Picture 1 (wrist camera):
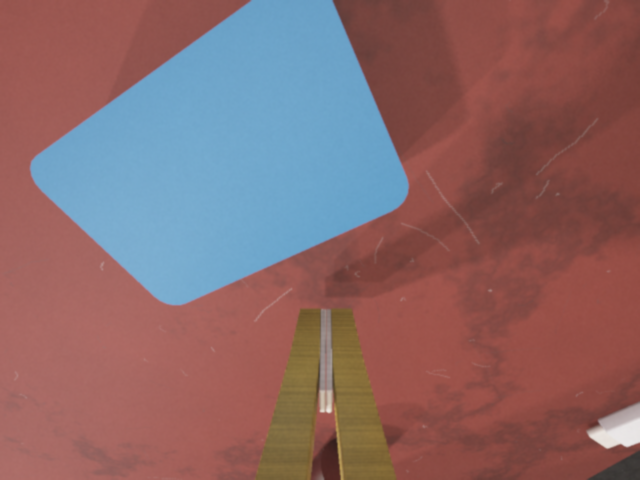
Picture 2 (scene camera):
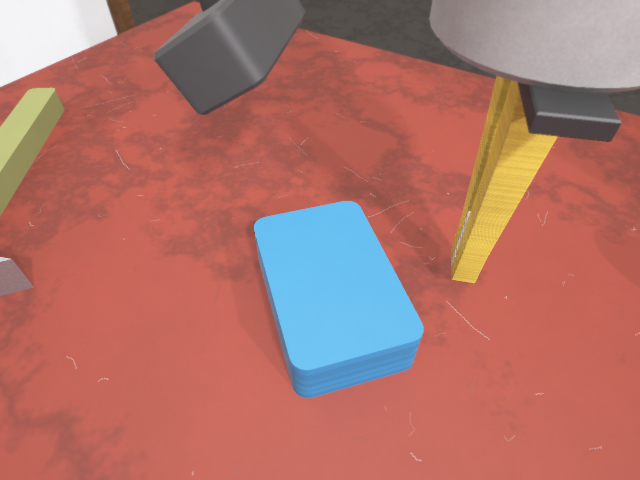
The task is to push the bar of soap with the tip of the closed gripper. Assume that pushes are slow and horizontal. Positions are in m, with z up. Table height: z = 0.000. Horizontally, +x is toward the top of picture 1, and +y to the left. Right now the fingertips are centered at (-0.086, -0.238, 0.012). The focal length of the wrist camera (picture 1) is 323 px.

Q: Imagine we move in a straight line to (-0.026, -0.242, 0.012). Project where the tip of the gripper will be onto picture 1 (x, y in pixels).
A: (341, 171)

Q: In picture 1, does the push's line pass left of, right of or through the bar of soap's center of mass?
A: Right of it

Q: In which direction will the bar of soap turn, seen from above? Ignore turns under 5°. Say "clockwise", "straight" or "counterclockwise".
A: counterclockwise

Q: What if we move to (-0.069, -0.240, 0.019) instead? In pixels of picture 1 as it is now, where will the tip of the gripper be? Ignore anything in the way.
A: (331, 299)

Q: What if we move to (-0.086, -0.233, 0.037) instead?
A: (308, 375)

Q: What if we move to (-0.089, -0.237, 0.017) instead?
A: (323, 335)

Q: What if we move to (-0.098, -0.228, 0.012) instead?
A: (300, 340)

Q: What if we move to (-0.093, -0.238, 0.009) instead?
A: (325, 327)

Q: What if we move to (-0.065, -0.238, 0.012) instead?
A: (326, 276)
